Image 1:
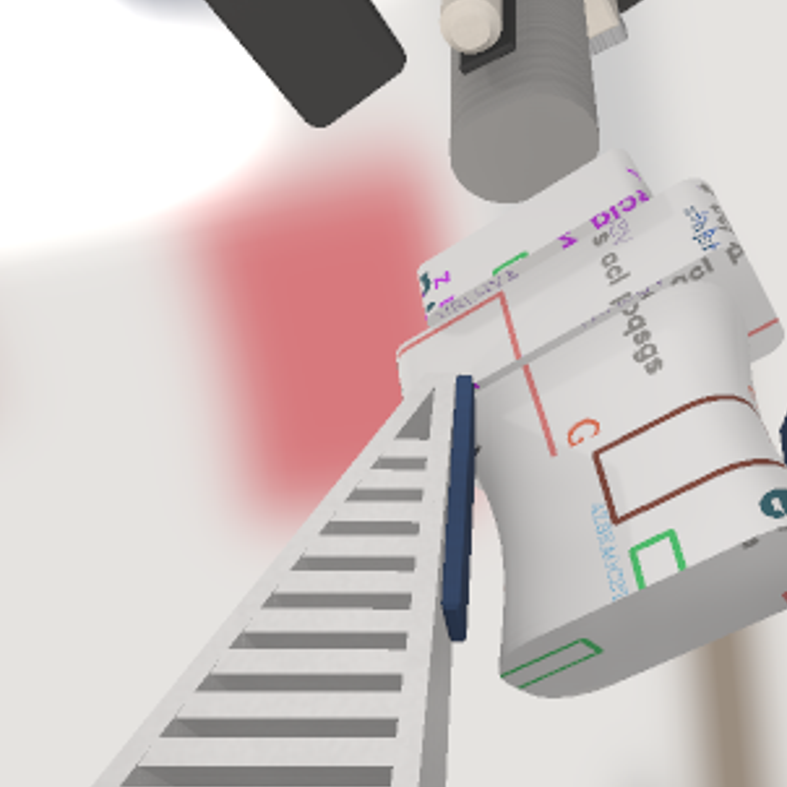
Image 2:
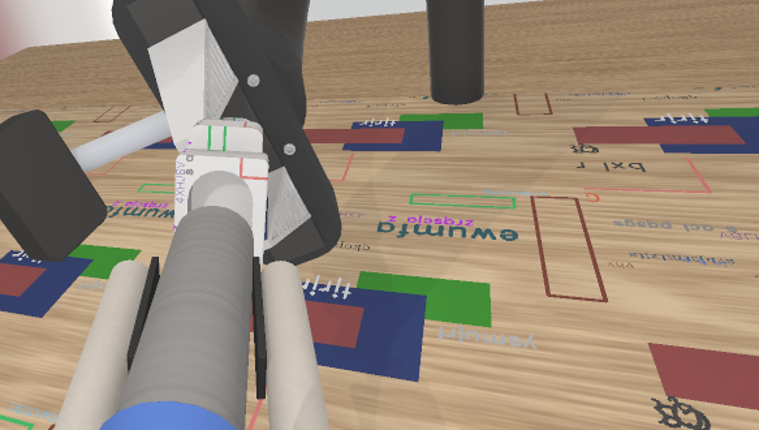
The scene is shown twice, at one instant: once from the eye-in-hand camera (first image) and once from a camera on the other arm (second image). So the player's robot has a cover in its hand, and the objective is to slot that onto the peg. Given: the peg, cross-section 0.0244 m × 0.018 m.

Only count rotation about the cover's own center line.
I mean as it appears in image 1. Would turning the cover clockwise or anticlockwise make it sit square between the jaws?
Clockwise
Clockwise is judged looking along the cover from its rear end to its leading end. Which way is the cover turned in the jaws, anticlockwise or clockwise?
Anticlockwise
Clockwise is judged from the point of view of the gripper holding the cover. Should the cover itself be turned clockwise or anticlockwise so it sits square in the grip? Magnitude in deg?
30° clockwise
